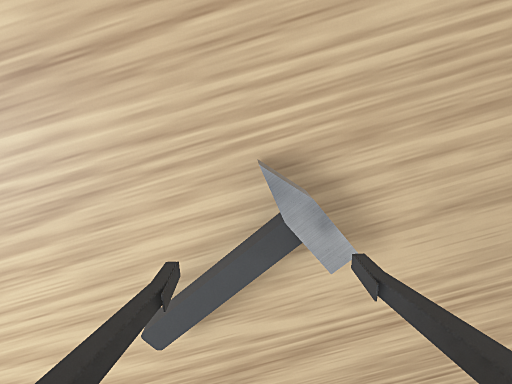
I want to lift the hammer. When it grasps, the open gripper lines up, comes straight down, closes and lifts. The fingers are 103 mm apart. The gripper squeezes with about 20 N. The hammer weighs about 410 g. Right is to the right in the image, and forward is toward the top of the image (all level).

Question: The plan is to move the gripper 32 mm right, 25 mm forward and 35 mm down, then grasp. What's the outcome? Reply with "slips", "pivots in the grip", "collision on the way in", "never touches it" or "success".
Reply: success

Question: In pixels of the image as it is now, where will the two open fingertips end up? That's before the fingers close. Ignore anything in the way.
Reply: (234, 208) and (378, 203)

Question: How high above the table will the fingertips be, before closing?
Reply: 16 mm

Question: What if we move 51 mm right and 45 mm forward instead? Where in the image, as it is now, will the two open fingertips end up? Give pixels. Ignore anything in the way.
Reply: (267, 194) and (449, 187)

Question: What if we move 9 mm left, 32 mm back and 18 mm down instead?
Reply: (177, 294) and (324, 287)
